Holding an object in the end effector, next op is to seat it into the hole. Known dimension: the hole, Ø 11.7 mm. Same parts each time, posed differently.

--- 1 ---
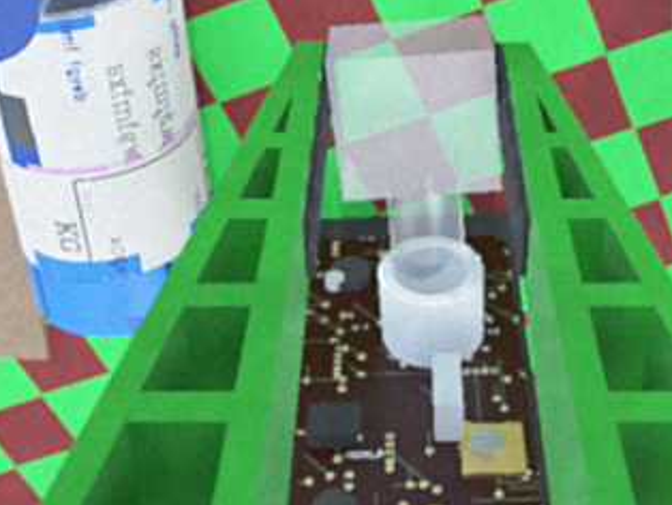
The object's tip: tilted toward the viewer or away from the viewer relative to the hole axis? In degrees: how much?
1° toward

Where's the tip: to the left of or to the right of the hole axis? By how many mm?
0.3 mm left
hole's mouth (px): [430, 267]
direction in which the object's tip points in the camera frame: [0.08, 0.89, 0.45]

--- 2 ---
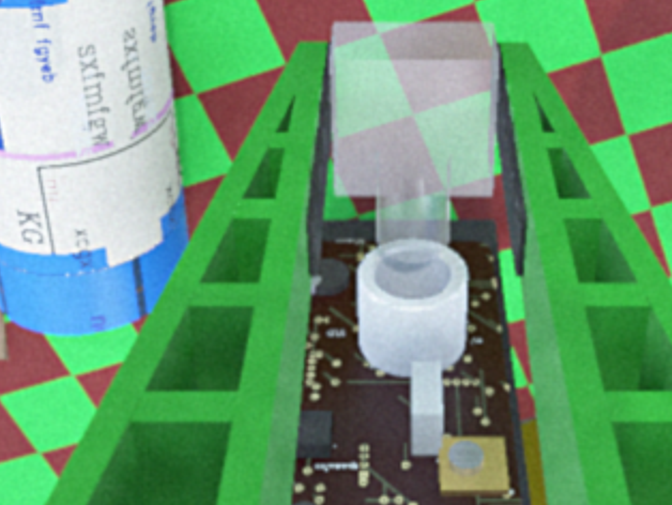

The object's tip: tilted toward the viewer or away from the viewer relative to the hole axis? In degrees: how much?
2° away

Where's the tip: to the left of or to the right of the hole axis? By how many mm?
0.0 mm
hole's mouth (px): [412, 271]
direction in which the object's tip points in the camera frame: [0.00, 0.87, 0.48]

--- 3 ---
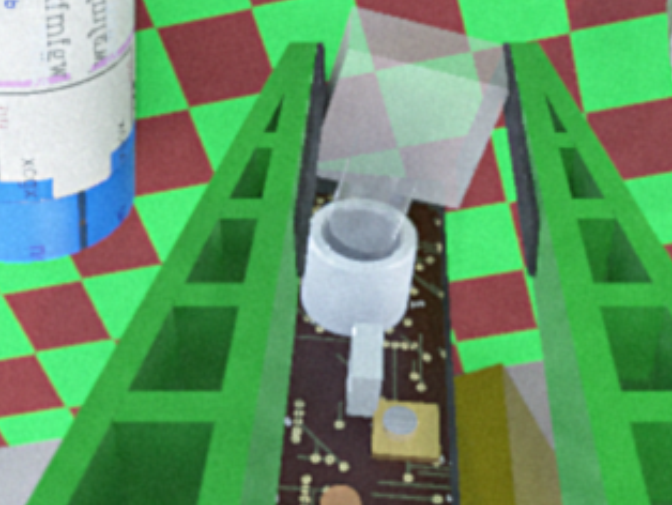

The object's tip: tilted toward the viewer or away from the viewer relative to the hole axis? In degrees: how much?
2° away

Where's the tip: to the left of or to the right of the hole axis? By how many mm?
0.3 mm left
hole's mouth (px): [362, 232]
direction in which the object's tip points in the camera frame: [-0.29, 0.80, 0.53]

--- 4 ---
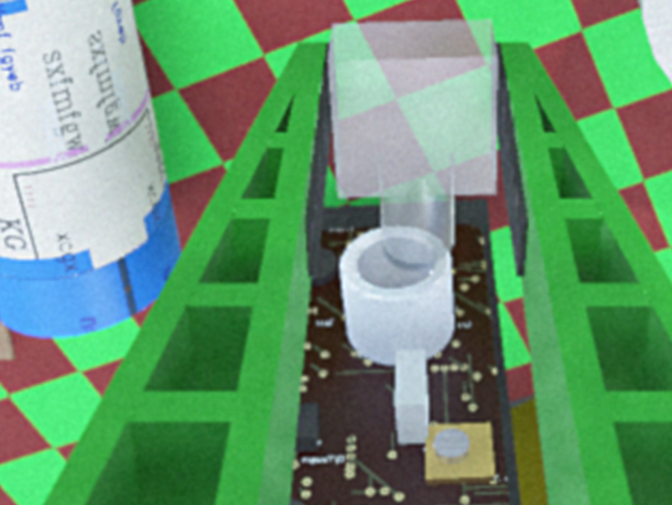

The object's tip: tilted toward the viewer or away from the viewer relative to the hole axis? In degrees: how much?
0°

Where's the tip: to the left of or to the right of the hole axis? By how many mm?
3.7 mm right
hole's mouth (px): [395, 259]
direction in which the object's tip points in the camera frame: [0.03, 0.88, 0.48]

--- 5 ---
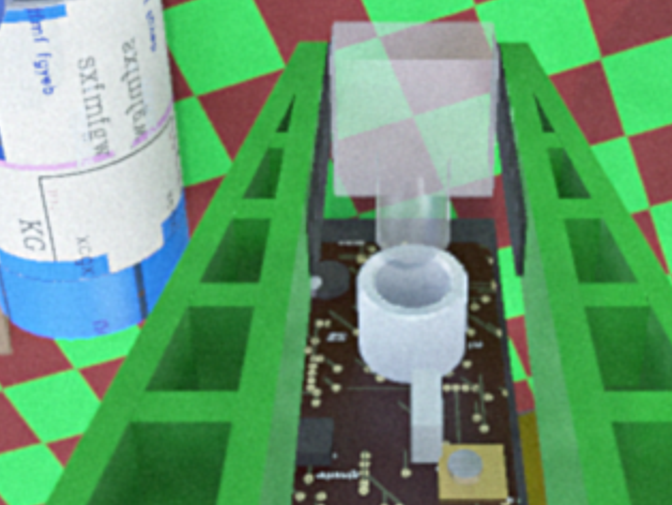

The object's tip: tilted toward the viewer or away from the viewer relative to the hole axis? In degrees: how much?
0°

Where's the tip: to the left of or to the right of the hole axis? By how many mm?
0.0 mm
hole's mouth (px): [412, 278]
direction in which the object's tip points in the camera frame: [0.00, 0.87, 0.48]

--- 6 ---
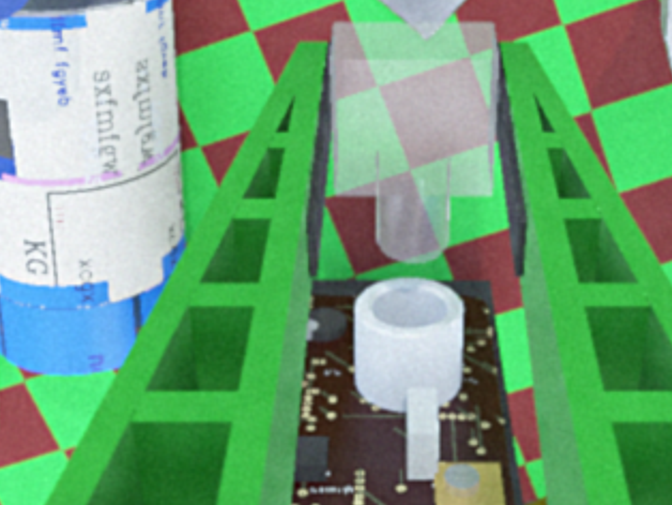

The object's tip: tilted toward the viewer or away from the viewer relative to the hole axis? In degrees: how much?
11° away

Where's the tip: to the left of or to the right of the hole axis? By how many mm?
0.4 mm right
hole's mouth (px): [409, 304]
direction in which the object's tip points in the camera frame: [0.00, 0.87, 0.48]

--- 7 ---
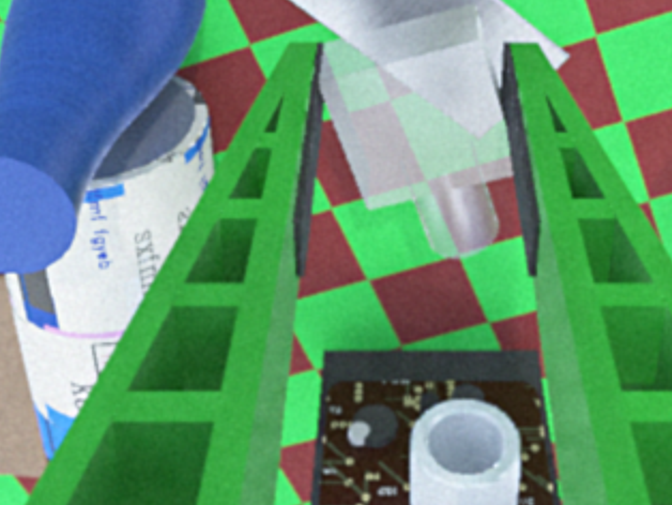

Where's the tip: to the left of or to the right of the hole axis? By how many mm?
1.4 mm left
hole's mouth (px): [465, 440]
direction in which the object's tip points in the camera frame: [0.29, 0.84, 0.46]

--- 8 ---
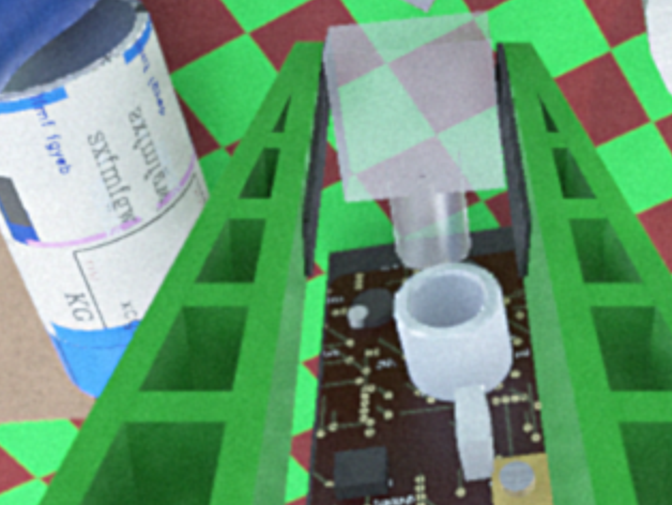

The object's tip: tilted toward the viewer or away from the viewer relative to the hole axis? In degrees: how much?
7° toward
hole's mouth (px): [446, 298]
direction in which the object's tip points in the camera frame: [0.12, 0.93, 0.36]
